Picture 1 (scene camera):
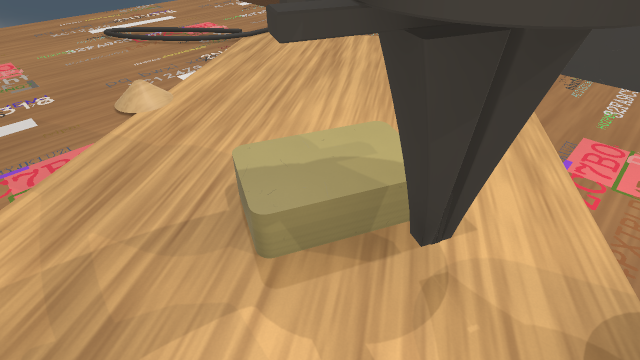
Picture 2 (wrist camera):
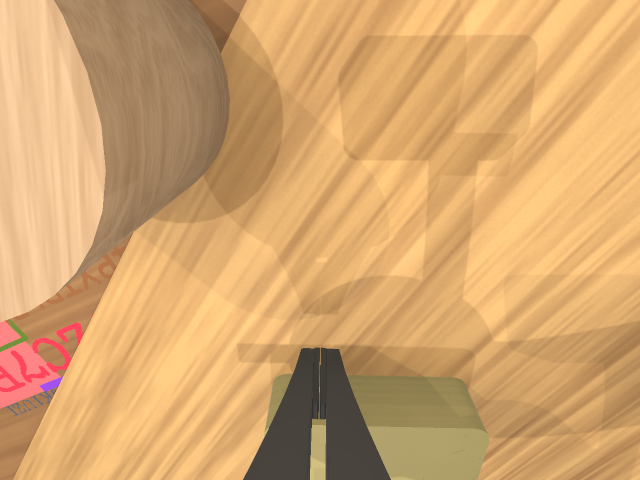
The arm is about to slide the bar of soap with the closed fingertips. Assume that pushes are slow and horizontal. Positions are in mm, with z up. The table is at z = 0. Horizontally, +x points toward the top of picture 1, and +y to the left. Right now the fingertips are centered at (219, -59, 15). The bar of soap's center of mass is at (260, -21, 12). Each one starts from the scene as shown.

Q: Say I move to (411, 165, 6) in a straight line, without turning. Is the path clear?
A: No.

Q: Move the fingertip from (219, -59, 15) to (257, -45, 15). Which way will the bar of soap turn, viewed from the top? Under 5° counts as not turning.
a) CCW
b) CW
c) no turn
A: a

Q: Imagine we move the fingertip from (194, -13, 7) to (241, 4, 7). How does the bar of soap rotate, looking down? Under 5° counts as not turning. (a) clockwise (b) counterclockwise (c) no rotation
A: a

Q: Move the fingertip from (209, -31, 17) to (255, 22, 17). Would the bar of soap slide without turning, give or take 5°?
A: No.

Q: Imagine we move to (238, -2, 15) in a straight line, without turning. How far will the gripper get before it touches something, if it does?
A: About 31 mm

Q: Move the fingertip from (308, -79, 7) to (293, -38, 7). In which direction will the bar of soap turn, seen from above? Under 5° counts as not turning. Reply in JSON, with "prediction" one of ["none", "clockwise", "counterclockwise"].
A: {"prediction": "counterclockwise"}

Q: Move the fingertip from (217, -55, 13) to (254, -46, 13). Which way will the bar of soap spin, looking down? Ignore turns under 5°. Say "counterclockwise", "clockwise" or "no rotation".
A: counterclockwise

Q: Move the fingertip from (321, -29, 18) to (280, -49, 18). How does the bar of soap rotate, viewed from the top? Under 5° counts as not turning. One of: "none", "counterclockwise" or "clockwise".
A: clockwise

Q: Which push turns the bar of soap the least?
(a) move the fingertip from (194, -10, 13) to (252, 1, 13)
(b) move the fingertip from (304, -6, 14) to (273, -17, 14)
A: (b)
